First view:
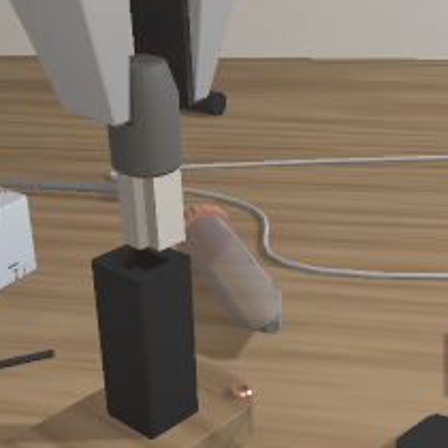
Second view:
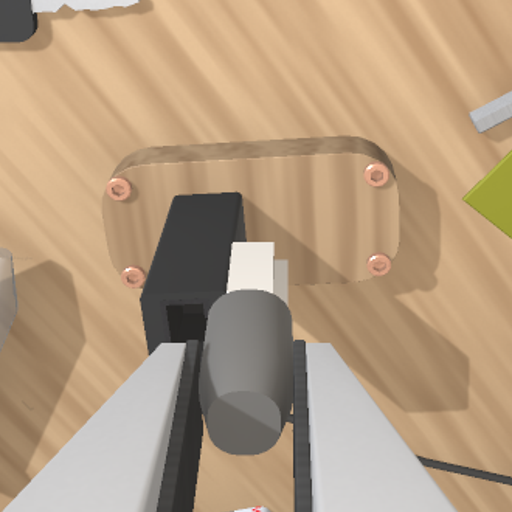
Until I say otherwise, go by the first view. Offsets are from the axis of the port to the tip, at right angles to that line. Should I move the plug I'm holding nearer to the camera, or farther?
I should move it farther.
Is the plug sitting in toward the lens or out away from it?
in
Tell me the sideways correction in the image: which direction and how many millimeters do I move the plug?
Left, 3 mm
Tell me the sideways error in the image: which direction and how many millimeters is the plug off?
Right, 3 mm
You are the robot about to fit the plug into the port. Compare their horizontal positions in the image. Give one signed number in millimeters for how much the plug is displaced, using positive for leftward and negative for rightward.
-3 mm
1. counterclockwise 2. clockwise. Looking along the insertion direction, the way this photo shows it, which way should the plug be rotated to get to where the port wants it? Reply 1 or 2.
1
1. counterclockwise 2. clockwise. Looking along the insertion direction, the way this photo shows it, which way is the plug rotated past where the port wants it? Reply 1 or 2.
2
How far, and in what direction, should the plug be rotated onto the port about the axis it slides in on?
4.0 degrees counterclockwise
